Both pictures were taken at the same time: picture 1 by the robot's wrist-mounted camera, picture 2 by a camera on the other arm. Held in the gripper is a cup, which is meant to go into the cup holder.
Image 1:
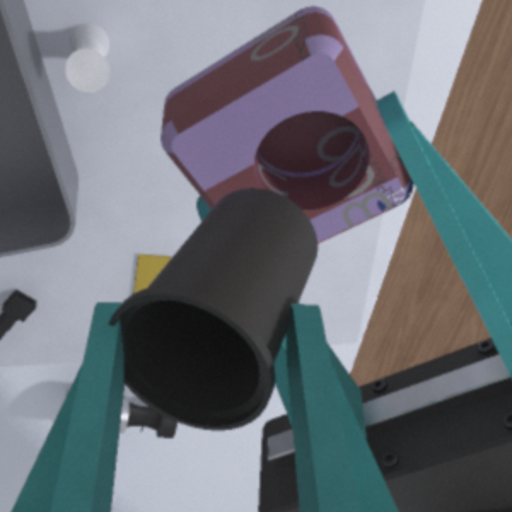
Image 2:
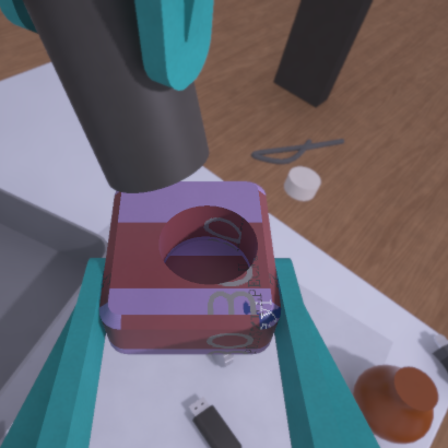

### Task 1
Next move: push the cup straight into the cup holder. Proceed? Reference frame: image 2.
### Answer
Not yet. Swing the cup's back end 14.4° to the right and 16.5° toward the viewer, pivoting on its leading end. Shift the cup 11 mm to the right and 4 mm toward the viewer. Then guide it straight in.
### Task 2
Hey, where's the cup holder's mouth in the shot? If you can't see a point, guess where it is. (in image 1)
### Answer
(311, 163)
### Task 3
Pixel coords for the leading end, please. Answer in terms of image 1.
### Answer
(261, 240)
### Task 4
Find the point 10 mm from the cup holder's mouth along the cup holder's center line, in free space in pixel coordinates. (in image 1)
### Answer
(316, 190)
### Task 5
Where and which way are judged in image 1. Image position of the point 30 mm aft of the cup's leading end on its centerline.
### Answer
(204, 335)
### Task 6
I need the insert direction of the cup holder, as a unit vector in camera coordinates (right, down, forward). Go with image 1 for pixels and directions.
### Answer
[0.00, -0.70, 0.71]
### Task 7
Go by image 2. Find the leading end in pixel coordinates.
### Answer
(157, 164)
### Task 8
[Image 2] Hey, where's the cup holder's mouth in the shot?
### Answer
(208, 242)
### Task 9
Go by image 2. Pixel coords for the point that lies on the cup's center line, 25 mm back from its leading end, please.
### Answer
(115, 39)
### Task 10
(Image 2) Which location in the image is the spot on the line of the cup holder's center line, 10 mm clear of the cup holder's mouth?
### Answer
(209, 216)
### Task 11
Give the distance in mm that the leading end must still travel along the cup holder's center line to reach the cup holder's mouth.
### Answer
23 mm
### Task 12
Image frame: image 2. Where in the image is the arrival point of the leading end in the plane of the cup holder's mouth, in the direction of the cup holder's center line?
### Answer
(163, 230)
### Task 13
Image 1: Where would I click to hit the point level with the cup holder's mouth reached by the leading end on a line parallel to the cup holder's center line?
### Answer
(256, 175)
